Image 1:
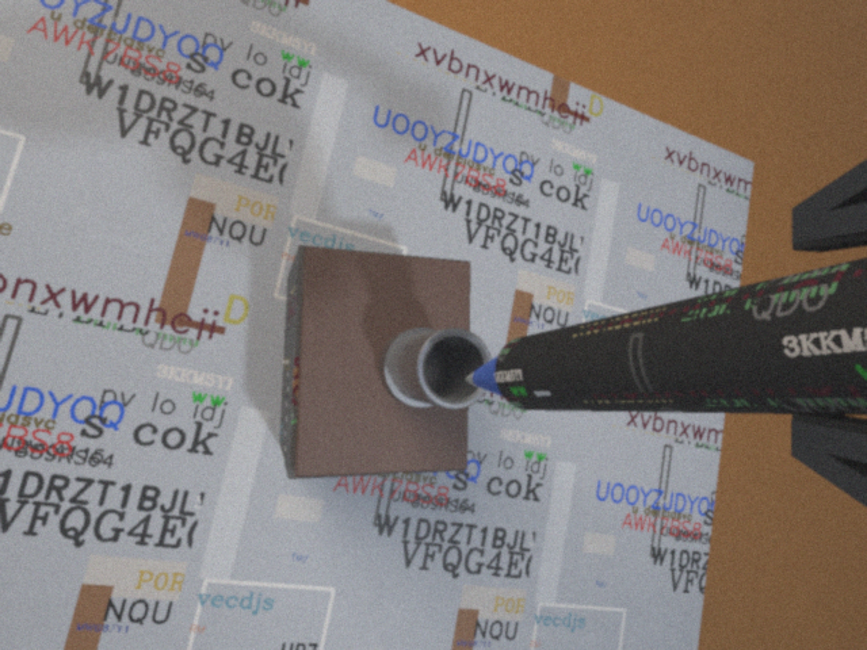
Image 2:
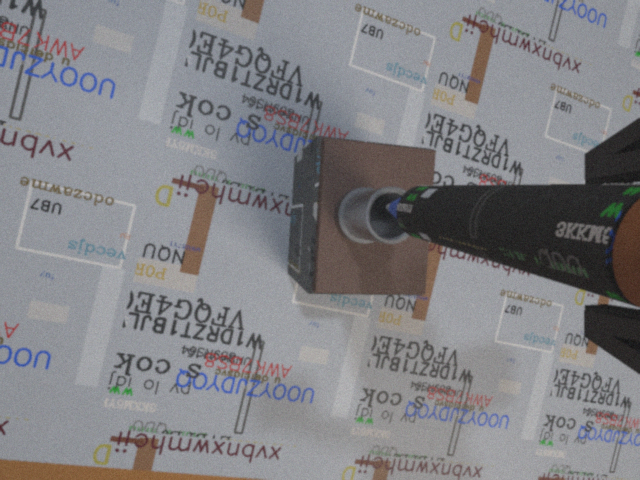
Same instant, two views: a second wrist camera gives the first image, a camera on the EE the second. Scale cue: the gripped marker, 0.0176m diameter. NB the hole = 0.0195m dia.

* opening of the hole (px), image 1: (456, 368)
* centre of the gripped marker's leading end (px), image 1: (468, 379)
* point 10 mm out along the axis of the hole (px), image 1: (469, 368)
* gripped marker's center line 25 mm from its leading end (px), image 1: (512, 374)
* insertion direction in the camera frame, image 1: [-0.33, 0.07, 0.94]
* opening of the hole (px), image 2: (392, 215)
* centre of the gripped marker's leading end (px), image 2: (387, 207)
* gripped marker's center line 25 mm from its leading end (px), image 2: (412, 210)
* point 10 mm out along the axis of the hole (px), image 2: (402, 215)
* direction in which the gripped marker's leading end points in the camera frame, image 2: [-0.17, -0.14, 0.98]
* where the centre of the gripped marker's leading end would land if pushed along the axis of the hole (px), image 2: (385, 207)
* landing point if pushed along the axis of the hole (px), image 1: (465, 379)
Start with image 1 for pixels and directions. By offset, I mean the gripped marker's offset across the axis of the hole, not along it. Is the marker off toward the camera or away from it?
away
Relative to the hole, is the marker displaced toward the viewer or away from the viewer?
Away from the viewer
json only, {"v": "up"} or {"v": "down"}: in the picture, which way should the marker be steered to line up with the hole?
{"v": "up"}
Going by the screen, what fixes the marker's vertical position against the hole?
Bring it higher
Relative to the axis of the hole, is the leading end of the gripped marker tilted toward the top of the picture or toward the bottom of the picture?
down
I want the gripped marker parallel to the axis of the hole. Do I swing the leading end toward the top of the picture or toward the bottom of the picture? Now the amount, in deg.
5° up
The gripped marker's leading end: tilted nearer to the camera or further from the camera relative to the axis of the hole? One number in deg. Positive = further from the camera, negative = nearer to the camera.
-3
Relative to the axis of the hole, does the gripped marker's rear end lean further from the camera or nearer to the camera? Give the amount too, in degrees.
3° further
